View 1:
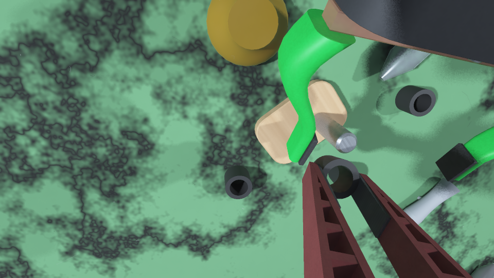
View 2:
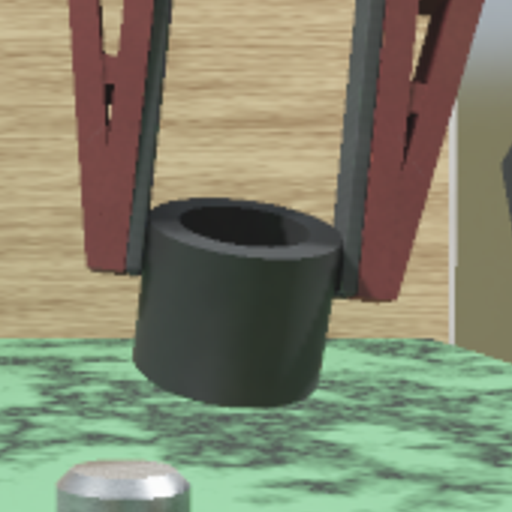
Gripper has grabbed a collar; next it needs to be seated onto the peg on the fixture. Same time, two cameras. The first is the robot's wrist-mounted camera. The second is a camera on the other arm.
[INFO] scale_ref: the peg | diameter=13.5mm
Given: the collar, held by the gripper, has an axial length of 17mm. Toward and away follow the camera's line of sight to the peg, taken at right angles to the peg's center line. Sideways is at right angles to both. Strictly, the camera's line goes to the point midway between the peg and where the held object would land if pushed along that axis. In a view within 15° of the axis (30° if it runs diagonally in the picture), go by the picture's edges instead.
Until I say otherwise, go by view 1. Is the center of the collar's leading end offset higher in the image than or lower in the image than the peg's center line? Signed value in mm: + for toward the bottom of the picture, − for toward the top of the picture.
20.3
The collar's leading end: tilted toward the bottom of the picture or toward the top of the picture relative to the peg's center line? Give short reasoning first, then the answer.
Leading end at [327, 173]
10 mm back along its center line: [334, 176]
If it were straight, that would be at [334, 181]
The difference has a component of 3.8 px toward the top of the picture
At about 1.85 px/mm, that's 3.8 / 1.85 = 2.1 mm
Its rear end leans asin(2.1 / 10) = 12° that way, so its leading end points toward the bottom of the picture
Answer: down
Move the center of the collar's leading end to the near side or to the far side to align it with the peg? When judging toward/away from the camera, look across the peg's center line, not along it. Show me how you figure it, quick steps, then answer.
View 1: leading end at [327, 173], peg at [347, 144]
View 2: leading end at [224, 368], peg at [123, 468]
Let g be the gap along the axis, d the offset away from view 1's camera, and s the offset downward in view 1
s ≈ 20.3 mm
In view 1 it looks 2.5 mm out along the axis: 0.59 g + 0.81 d - 0.08 s = 2.5
In view 2 it looks 11.3 mm out along the axis: 0.98 g + 0.1 d + 0.16 s = 11.3
Solving: g = 8.3 mm, d = -1.0 mm
Answer: far side
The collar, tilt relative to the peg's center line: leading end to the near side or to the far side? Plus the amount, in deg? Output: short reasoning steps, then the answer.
Leading end at [327, 173]
10 mm back along its center line: [334, 176]
If it were straight, that would be at [334, 181]
The difference has a component of 3.7 px to the near side
At about 1.51 px/mm, that's 3.7 / 1.51 = 2.5 mm
Its rear end leans asin(2.5 / 10) = 14° that way, so its leading end points to the far side
Answer: 14 deg to the far side
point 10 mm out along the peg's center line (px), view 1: [356, 151]
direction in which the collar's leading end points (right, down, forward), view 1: [-0.09, -0.04, 1.00]
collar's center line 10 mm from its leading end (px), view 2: [236, 286]
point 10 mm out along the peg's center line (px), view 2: [122, 369]
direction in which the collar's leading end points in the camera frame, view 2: [-0.08, 0.94, 0.32]
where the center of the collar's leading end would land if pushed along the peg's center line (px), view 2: [224, 440]
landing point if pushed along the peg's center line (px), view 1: [321, 166]
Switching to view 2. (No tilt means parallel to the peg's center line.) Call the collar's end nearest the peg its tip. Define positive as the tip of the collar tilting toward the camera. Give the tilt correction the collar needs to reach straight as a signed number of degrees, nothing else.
17
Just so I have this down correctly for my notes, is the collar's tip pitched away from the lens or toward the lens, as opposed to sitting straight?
Away
